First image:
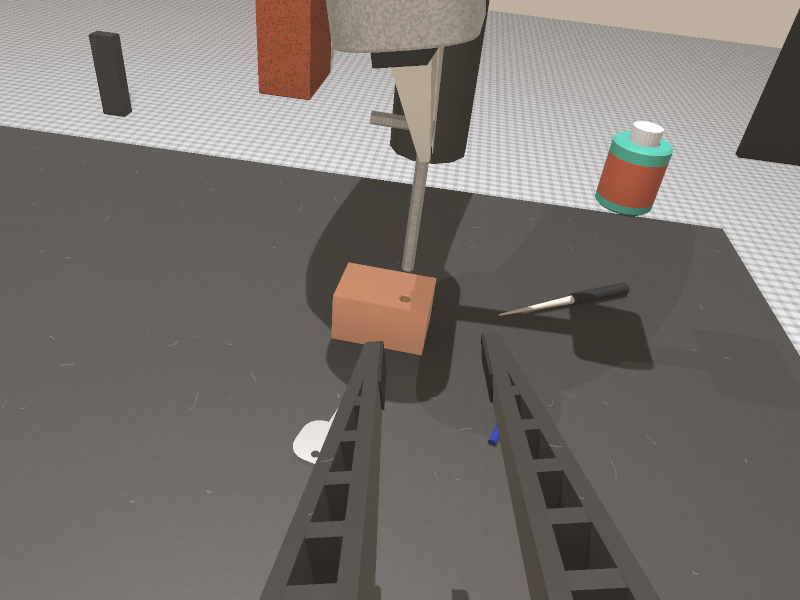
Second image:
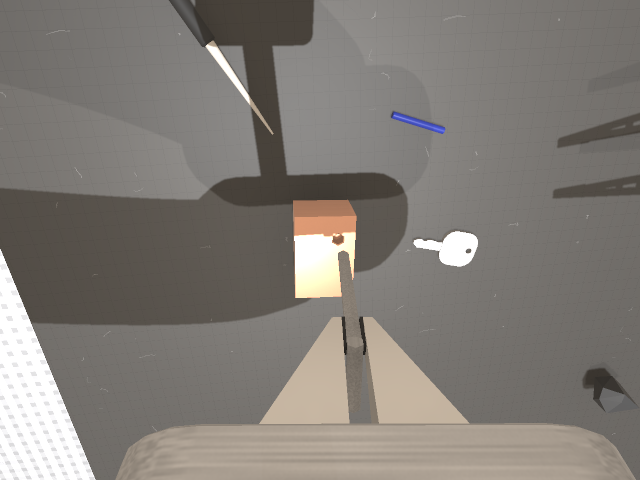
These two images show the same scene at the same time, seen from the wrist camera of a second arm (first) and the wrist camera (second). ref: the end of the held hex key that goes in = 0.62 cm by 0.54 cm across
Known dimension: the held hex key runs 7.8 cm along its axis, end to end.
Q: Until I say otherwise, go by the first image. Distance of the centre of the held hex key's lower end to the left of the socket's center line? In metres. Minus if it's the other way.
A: 0.001
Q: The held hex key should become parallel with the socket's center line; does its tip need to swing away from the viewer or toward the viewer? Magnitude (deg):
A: Away, 5°
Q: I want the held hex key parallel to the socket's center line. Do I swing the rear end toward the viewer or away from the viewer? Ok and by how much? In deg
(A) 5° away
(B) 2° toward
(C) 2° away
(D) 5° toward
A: D
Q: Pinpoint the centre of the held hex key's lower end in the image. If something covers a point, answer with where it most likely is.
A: (407, 269)
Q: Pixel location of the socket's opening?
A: (405, 298)
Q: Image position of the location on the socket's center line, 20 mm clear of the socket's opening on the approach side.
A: (409, 267)
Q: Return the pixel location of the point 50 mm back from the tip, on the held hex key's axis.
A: (420, 177)
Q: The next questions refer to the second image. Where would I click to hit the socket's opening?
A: (338, 239)
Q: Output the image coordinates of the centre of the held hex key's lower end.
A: (343, 255)
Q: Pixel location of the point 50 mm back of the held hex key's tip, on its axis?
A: (349, 308)
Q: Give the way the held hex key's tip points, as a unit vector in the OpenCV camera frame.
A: [0.00, -0.40, 0.92]
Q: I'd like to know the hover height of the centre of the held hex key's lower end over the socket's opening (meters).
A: 0.019 m
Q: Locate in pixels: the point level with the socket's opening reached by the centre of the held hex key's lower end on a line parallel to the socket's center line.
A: (338, 240)
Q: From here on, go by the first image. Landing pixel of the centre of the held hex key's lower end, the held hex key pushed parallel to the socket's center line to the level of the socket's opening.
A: (403, 298)
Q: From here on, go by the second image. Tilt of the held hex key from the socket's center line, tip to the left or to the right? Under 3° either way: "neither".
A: Right
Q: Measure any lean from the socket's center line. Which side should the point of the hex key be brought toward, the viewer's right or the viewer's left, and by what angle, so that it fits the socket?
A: The viewer's left, 5°
